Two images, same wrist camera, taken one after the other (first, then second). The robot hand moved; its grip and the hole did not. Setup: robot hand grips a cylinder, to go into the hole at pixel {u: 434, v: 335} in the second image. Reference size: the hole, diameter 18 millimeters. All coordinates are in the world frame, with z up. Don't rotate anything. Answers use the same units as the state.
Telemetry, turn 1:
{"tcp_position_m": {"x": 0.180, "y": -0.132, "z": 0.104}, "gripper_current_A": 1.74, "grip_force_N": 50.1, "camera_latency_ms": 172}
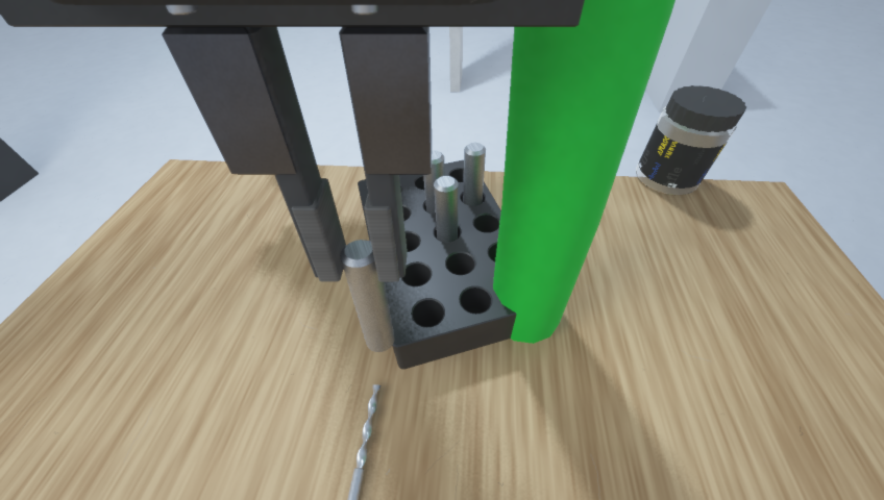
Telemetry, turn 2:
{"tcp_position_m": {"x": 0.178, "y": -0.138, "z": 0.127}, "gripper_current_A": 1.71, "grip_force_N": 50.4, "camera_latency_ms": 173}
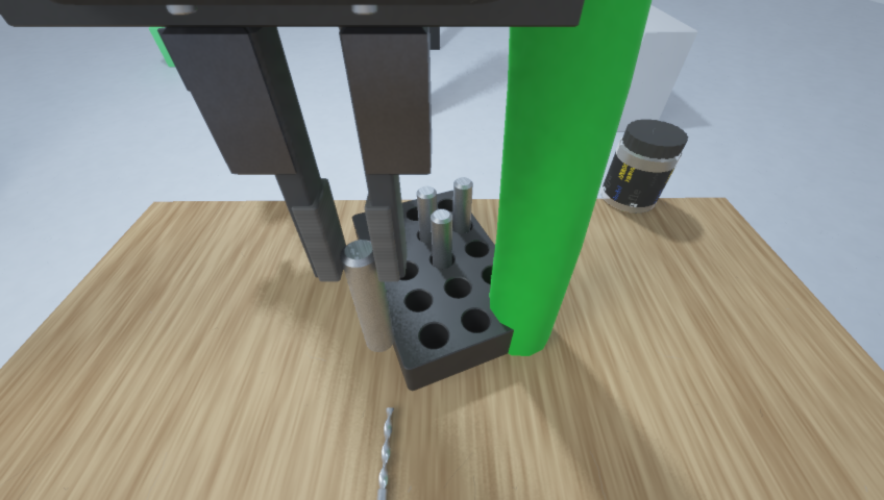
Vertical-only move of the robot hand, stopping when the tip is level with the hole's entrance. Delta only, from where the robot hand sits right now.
{"x": 0.000, "y": 0.000, "z": -0.031}
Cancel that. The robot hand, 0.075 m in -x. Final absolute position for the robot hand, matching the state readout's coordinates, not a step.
{"x": 0.103, "y": -0.138, "z": 0.127}
